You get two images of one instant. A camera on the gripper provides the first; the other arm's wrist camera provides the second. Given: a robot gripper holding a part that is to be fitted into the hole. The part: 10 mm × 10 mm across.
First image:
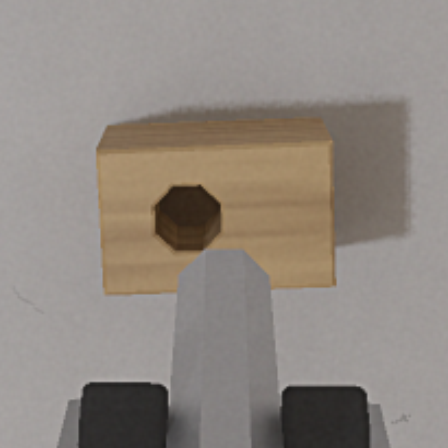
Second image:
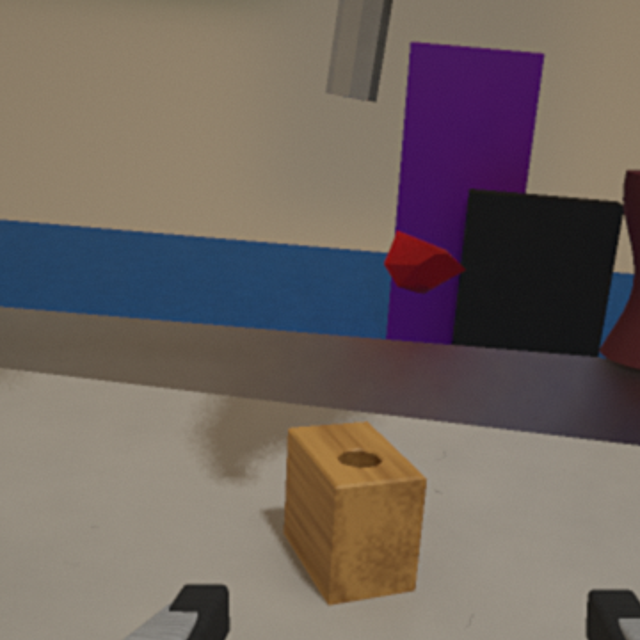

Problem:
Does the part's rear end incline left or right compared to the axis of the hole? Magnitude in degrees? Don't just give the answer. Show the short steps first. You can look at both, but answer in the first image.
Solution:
Tip at (223, 293)
30 mm back along its center line: (224, 391)
If it were straight, that would be at (225, 361)
The difference has a component of 1.7 px left
At about 10.55 px/mm, that's 1.7 / 10.55 = 0.2 mm
Its rear end leans asin(0.2 / 30) = 0° that way
Final answer: 0°

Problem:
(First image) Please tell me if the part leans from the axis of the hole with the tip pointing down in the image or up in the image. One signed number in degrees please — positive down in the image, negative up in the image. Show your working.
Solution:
Tip at (223, 293)
30 mm back along its center line: (224, 391)
If it were straight, that would be at (225, 361)
The difference has a component of 31.1 px down in the image
At about 10.25 px/mm, that's 31.1 / 10.25 = 3.0 mm
Its rear end leans asin(3.0 / 30) = 6° that way, so its tip points up in the image
Final answer: -6

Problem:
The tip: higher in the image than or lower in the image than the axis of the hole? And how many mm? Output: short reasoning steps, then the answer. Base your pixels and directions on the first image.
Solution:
Tip at (223, 293), hole at (188, 219)
Gap along the axis ≈ 81.2 mm
Pushed straight in, it lands at (220, 180)
Its miss has a component of 38.9 px up in the image
Scale that way ≈ 6.45 px/mm
Offset = 38.9 / 6.45 = 6.0 mm
Final answer: Higher, 6.0 mm
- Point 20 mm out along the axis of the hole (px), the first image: (186, 243)
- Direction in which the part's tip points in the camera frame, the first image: [-0.01, -0.34, 0.94]
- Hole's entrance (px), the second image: (359, 457)
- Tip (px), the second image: (350, 97)
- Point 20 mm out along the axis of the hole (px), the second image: (365, 379)
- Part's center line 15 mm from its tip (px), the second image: (362, 20)
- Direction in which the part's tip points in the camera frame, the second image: [-0.18, 0.93, 0.33]
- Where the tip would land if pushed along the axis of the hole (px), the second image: (329, 451)

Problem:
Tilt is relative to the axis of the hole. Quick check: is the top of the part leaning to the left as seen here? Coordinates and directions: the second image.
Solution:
No.

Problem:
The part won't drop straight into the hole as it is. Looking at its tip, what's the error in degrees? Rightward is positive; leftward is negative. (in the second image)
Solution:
-6°
